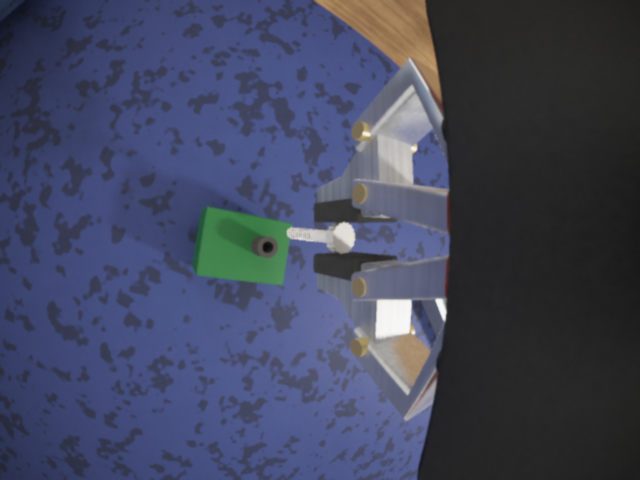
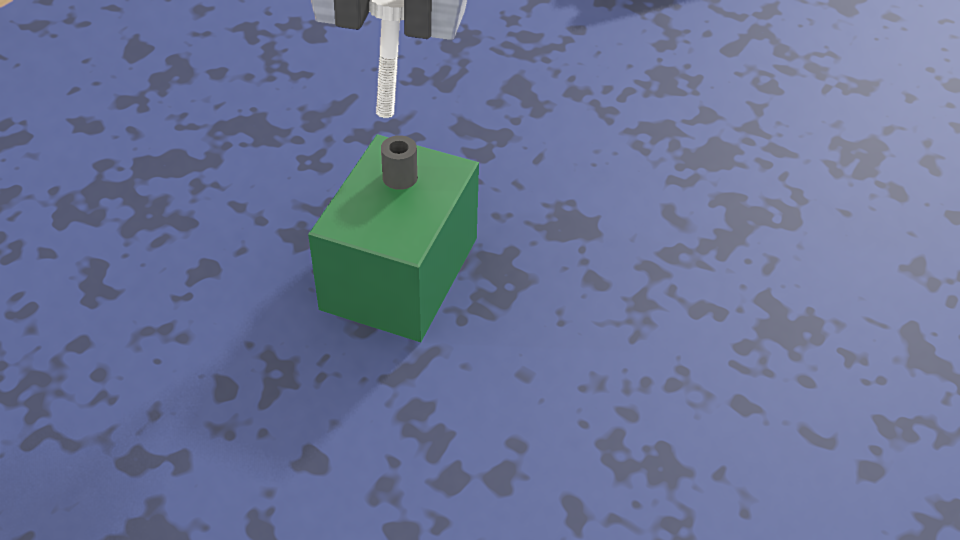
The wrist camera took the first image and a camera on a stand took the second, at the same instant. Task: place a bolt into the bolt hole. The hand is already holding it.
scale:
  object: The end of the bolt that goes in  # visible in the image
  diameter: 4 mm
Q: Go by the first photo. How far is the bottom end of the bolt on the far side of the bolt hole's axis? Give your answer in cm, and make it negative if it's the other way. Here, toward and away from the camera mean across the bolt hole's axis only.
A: 0.79
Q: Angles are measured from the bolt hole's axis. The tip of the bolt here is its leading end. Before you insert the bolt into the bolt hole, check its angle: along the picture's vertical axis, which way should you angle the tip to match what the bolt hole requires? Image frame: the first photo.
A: Down
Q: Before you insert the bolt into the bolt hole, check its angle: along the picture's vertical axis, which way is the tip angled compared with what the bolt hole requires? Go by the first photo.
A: Up
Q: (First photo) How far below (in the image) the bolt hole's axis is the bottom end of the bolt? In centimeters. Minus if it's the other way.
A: -0.61
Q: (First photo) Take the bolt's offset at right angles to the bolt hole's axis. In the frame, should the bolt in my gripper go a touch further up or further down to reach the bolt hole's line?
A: down
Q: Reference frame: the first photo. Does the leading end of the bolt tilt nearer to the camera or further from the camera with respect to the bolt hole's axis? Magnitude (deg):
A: nearer, 12°
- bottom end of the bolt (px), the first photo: (291, 232)
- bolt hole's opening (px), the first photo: (267, 247)
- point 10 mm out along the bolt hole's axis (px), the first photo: (277, 249)
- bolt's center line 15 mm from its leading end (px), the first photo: (316, 235)
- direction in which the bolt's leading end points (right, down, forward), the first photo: [-0.65, -0.08, 0.75]
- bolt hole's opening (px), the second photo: (398, 147)
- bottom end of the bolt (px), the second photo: (384, 113)
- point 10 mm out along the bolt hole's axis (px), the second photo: (397, 112)
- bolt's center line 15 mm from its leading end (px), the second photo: (388, 53)
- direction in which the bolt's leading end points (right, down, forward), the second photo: [-0.11, 0.79, 0.60]
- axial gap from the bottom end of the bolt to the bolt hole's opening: 0.18 cm
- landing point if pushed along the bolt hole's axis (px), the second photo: (385, 119)
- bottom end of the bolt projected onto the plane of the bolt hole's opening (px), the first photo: (289, 232)
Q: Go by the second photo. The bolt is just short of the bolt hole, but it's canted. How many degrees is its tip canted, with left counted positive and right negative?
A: +6°
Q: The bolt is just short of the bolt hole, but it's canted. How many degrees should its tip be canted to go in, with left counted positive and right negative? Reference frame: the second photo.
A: -6°
